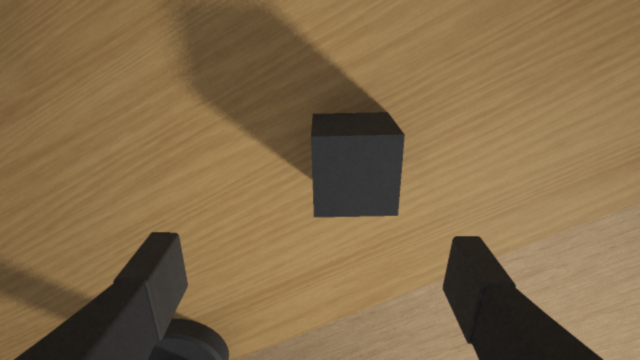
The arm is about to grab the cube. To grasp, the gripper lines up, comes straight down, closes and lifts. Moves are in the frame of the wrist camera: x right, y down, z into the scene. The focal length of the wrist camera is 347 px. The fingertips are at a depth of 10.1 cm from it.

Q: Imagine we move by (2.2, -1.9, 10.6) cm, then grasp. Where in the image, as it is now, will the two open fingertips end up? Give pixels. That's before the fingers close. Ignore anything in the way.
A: (290, 187) and (418, 189)

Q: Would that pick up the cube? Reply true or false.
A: false
